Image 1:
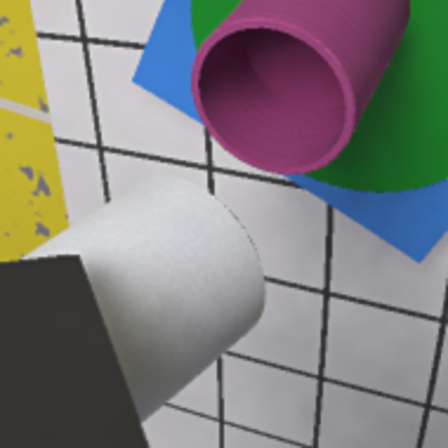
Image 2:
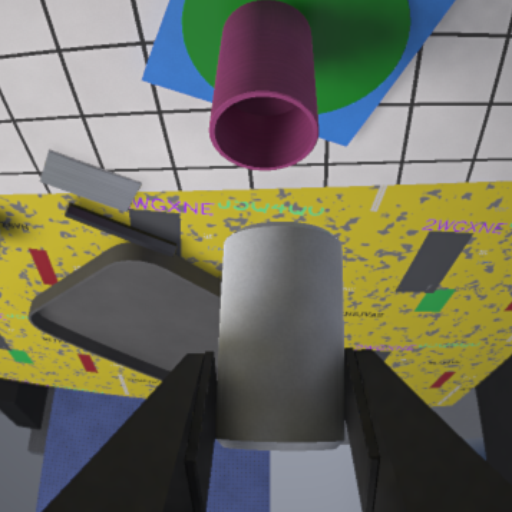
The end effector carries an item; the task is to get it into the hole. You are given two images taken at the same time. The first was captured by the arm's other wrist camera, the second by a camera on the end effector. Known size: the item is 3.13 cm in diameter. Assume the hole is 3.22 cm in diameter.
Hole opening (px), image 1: (270,100)
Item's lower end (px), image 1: (198,253)
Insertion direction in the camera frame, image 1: [0.53, -0.55, 0.64]
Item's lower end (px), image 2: (283,240)
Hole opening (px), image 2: (263,134)
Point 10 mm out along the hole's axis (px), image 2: (263,156)
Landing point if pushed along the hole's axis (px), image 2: (282,127)
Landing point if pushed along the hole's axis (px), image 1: (283,128)

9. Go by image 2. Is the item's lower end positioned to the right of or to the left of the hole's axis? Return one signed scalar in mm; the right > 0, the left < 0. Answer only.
6.0

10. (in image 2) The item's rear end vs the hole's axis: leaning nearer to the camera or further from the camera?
Further

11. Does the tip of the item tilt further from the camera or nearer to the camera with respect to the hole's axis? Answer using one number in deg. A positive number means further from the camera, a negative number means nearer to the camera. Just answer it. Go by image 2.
-15

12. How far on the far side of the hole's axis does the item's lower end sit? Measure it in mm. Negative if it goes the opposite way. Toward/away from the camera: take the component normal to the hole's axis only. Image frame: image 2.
-3.0

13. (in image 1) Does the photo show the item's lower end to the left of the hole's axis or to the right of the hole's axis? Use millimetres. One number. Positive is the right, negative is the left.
5.5
